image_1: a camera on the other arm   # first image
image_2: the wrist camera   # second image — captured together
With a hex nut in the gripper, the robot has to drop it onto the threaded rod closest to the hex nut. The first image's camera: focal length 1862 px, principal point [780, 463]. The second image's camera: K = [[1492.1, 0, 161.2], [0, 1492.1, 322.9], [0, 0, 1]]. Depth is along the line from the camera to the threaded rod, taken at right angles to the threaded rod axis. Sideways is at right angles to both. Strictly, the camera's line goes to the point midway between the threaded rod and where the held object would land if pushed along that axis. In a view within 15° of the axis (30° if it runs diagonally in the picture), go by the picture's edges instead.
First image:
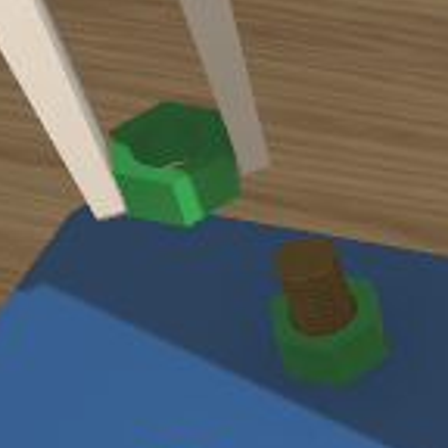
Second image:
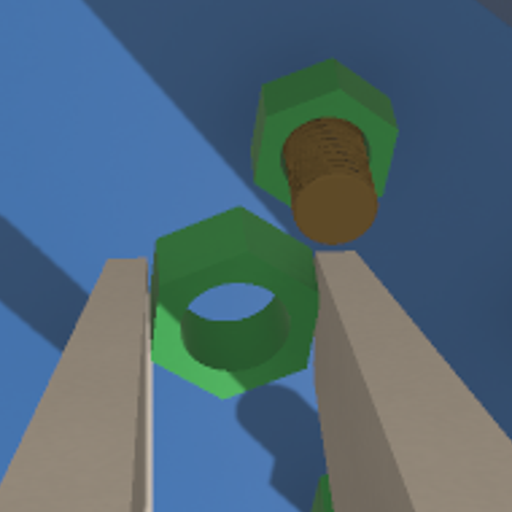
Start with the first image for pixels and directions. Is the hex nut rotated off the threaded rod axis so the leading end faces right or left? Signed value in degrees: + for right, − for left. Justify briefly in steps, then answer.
Leading end at [183, 185]
10 mm back along its center line: [165, 133]
If it were straight, that would be at [162, 133]
The difference has a component of 2.8 px right
At about 7.27 px/mm, that's 2.8 / 7.27 = 0.4 mm
Its tail end leans asin(0.4 / 10) = 2° that way, so its leading end points left
Answer: -2
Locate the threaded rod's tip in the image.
[304, 256]
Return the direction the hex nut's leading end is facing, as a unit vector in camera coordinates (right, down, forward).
[0.01, 0.63, 0.78]
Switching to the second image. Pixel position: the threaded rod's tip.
[335, 211]
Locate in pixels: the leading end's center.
[227, 279]
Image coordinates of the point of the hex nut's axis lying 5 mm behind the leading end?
[231, 307]
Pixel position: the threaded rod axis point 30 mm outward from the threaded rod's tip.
[366, 374]
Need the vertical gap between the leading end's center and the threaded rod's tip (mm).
17.4 mm
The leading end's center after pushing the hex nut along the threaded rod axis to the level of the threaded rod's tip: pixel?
[221, 191]
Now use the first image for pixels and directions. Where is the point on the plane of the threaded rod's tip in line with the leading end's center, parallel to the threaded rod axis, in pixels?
[216, 269]
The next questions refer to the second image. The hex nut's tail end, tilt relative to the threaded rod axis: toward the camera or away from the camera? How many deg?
away, 1°
